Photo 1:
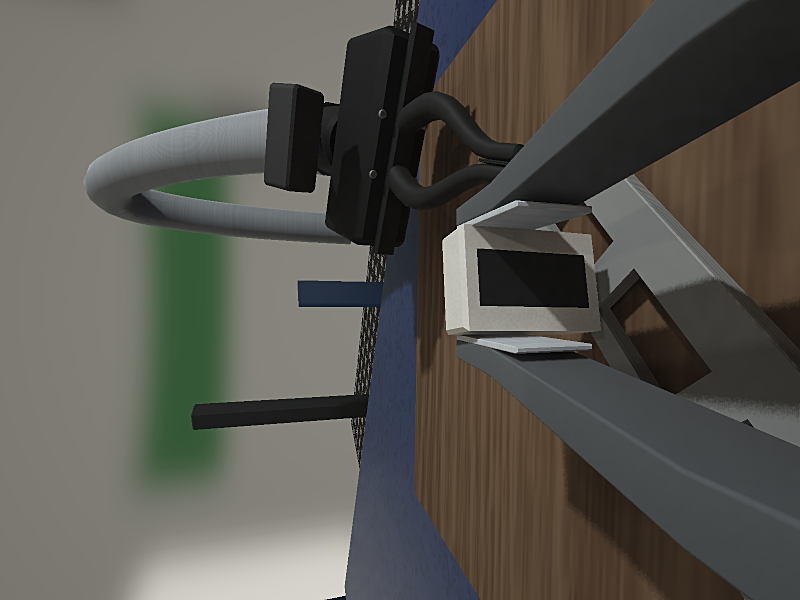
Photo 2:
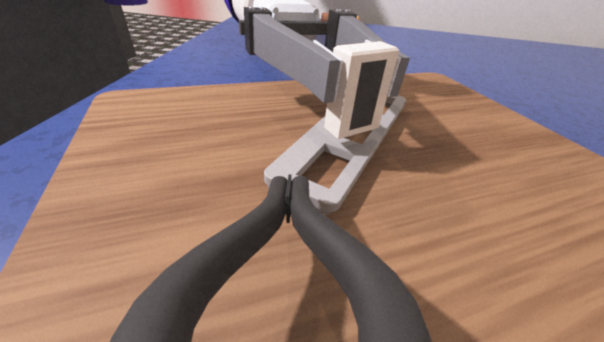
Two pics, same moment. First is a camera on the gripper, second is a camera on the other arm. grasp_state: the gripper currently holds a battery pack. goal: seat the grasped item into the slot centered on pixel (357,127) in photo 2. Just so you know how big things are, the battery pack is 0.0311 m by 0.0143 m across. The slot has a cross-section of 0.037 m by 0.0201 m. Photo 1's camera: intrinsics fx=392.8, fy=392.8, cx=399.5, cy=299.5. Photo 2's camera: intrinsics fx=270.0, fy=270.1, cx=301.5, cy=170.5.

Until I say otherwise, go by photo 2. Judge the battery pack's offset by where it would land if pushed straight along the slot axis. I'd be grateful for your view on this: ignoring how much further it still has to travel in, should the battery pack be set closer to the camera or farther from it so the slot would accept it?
farther
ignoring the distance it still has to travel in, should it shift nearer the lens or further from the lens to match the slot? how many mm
further from the lens, 21.3 mm
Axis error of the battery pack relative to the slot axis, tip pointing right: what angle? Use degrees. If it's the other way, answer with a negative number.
+1
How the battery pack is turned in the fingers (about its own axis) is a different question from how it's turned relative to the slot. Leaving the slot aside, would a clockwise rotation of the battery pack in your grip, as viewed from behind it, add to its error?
No
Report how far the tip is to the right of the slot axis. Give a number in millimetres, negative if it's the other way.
-3.5
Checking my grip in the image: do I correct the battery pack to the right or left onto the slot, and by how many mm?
Right, 3.5 mm
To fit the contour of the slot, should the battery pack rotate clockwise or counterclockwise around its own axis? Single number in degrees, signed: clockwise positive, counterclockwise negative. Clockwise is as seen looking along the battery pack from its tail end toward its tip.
-31
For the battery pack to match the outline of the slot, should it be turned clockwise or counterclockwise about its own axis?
counterclockwise
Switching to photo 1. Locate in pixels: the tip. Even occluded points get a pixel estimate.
[583, 286]
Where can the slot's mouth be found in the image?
[645, 334]
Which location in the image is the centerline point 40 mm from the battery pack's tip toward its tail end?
[475, 282]
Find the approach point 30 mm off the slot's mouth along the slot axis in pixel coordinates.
[561, 336]
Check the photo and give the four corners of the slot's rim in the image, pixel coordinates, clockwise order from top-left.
[634, 268], [712, 371], [657, 406], [596, 308]
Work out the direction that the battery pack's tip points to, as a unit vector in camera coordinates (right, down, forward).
[0.96, 0.02, 0.29]
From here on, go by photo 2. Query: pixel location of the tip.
[351, 129]
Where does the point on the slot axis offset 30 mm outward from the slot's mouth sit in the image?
[367, 85]
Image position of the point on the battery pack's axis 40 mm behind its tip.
[364, 62]
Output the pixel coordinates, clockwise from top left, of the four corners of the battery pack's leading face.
[326, 129], [363, 120], [375, 128], [338, 139]
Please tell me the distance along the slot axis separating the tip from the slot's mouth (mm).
9.5 mm
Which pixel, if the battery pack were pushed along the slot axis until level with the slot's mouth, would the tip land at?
[348, 142]
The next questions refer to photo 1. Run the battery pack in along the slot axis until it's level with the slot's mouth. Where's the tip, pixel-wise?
[606, 286]
